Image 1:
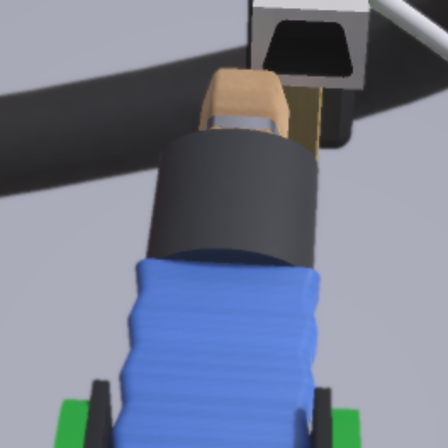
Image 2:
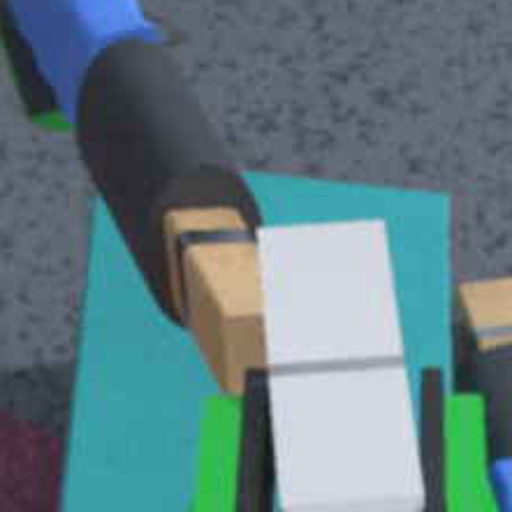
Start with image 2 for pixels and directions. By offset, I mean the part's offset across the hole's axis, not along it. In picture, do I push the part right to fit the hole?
Yes
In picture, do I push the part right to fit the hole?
Yes
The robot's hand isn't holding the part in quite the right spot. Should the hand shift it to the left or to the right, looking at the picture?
It should shift it to the right.
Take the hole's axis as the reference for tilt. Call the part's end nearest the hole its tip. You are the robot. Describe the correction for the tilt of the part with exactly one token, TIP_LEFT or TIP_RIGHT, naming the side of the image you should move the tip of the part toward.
TIP_LEFT
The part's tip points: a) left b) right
b
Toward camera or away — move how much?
7.9 mm toward the camera.
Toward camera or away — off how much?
7.9 mm away from the camera.
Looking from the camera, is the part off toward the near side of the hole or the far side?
Far side
